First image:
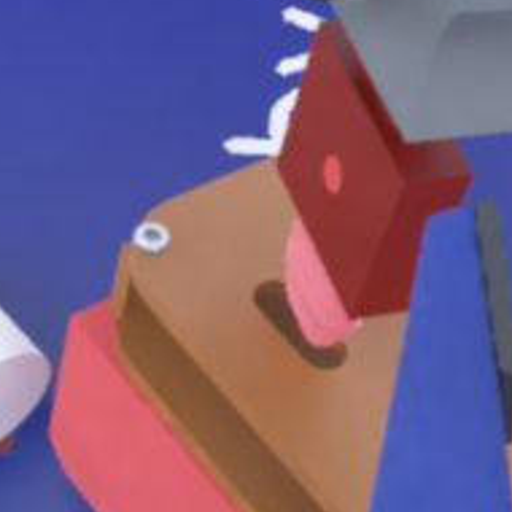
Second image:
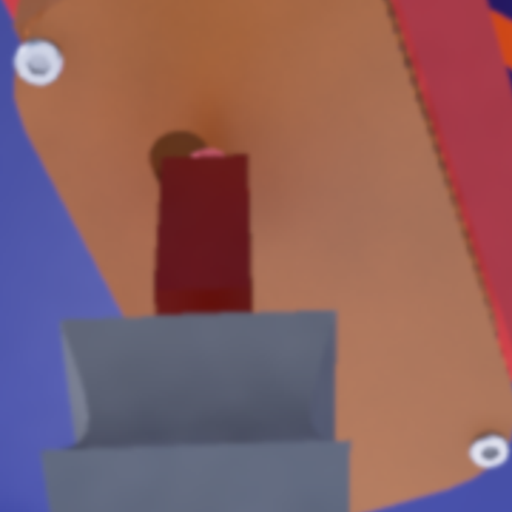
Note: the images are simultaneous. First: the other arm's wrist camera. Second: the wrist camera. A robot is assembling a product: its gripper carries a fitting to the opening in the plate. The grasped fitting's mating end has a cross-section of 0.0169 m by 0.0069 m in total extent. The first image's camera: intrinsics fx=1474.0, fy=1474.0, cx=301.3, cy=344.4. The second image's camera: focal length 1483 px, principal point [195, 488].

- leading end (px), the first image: [311, 316]
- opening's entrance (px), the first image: [300, 324]
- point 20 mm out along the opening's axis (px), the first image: [336, 228]
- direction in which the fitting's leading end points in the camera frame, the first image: [-0.23, 0.61, 0.76]
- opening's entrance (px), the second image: [196, 193]
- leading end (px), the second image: [211, 190]
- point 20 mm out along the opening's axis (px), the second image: [195, 286]
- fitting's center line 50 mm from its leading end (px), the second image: [209, 460]
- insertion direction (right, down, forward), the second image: [0.01, -0.66, 0.75]
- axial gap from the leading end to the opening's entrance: 0.6 mm
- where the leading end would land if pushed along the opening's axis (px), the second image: [211, 188]
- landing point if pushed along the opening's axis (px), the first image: [310, 318]
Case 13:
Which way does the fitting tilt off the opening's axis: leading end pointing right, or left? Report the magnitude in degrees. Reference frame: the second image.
0 deg
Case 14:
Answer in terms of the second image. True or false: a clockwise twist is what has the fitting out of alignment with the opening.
True
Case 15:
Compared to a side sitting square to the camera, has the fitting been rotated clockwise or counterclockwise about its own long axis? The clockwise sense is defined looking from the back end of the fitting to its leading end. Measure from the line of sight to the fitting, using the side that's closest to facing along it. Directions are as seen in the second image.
counterclockwise
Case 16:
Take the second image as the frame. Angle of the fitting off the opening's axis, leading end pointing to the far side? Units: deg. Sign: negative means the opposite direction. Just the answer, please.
0
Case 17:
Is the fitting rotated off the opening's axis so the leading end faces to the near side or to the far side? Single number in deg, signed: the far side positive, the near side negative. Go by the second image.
0
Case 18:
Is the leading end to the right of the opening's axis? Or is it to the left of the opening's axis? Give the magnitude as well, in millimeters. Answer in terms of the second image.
right, 1.8 mm
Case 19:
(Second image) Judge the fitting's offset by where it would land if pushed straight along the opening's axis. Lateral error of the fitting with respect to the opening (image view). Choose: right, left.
Right
